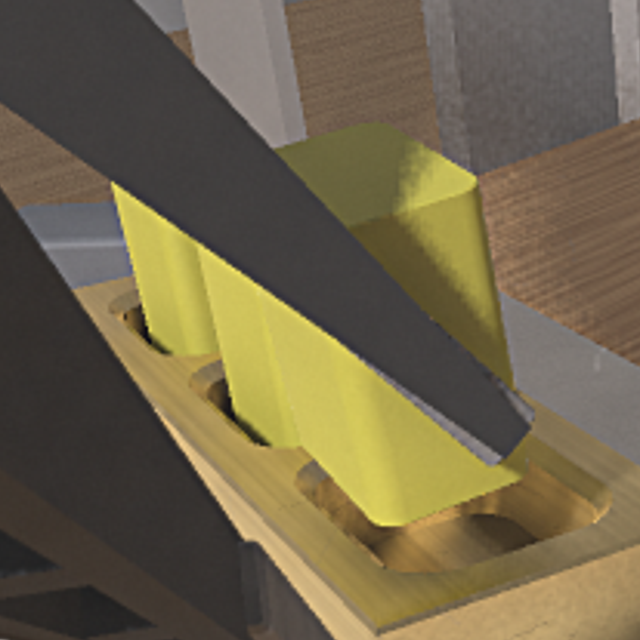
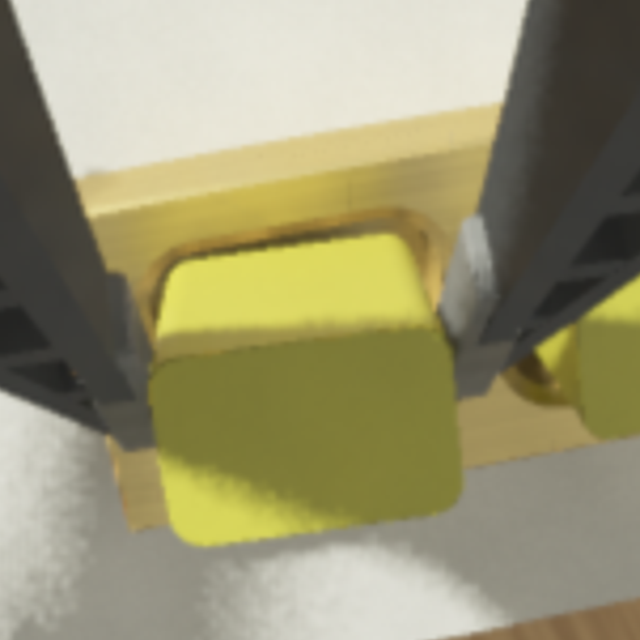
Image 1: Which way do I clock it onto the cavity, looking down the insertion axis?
Counterclockwise
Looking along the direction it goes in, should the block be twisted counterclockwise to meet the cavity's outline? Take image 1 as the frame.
Yes.
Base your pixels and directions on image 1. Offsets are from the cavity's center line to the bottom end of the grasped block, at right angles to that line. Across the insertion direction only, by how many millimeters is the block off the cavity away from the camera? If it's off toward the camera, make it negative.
-2.3 mm
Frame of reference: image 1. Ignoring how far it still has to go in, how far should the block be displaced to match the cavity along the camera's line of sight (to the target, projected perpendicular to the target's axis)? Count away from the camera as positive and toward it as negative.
+2.3 mm
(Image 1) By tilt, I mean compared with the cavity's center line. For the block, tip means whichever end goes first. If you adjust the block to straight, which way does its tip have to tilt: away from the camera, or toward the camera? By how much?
Toward the camera, 5 degrees
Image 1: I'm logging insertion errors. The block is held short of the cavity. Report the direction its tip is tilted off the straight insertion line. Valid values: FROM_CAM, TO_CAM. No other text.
FROM_CAM
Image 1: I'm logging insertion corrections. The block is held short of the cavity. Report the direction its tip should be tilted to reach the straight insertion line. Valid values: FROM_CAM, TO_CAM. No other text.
TO_CAM
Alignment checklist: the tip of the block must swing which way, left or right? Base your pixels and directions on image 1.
left
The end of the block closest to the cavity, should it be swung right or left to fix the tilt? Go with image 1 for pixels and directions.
It should be swung left.
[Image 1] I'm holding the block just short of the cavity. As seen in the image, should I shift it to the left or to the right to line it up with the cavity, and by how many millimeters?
To the right, 3.6 mm
